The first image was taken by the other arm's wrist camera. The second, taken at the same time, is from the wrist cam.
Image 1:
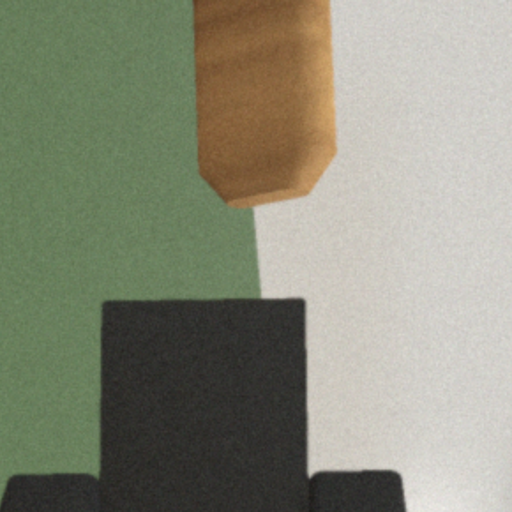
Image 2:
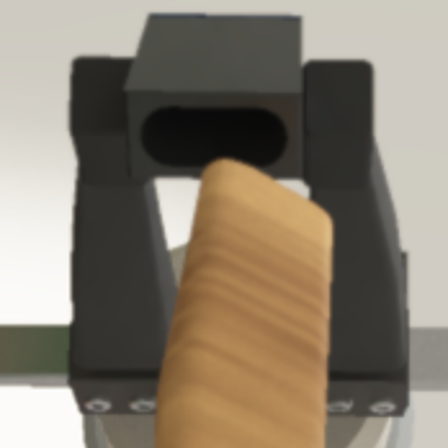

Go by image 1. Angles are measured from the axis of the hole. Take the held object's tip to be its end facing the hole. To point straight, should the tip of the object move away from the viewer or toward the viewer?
toward
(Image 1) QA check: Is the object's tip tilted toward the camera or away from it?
The tip is tilted 3° away from the camera.
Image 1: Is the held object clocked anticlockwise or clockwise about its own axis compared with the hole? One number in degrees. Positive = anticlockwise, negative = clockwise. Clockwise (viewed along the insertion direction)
-29
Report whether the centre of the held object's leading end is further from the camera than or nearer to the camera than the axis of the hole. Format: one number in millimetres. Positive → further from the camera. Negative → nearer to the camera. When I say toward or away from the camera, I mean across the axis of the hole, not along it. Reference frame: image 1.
-3.3
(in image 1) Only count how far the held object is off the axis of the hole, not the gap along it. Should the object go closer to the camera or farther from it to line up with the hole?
Farther
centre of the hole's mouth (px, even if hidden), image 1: (207, 310)
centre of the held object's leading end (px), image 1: (267, 198)
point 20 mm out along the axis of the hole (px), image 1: (207, 138)
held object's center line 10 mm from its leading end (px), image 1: (264, 110)
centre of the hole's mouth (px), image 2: (214, 137)
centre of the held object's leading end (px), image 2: (268, 193)
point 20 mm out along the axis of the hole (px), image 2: (206, 192)
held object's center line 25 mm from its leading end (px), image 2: (257, 285)
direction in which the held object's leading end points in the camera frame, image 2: [0.00, -0.57, 0.82]
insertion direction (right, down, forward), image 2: [-0.03, -0.52, 0.85]
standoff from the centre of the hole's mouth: 11.8 mm
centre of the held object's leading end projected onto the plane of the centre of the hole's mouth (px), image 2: (270, 161)
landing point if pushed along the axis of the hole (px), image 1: (268, 303)
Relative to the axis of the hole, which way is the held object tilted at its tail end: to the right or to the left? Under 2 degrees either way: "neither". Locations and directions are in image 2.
neither
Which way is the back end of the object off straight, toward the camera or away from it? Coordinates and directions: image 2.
Away from the camera, by 3°.
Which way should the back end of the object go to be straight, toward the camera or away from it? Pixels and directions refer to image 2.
Toward the camera, by 3°.
